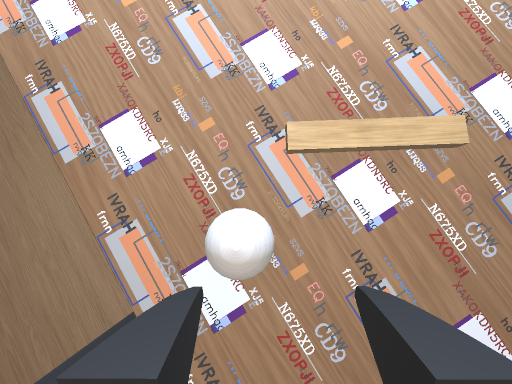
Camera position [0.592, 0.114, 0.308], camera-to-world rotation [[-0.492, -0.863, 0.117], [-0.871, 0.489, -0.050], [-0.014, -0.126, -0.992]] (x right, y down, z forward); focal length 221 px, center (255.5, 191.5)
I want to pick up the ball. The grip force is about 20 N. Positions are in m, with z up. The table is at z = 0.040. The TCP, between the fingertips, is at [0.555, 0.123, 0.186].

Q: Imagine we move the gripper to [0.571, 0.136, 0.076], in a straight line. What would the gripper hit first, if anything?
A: The ball

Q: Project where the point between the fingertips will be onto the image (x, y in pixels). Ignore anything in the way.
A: [250, 248]

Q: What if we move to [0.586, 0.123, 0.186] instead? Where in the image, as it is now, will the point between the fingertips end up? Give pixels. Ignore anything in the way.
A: [249, 237]

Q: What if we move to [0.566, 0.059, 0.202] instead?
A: [387, 209]

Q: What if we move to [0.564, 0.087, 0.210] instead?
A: [346, 246]

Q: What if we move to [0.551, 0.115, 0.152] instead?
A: [288, 273]

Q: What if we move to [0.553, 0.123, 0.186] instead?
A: [281, 294]

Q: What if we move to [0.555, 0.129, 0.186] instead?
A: [269, 296]
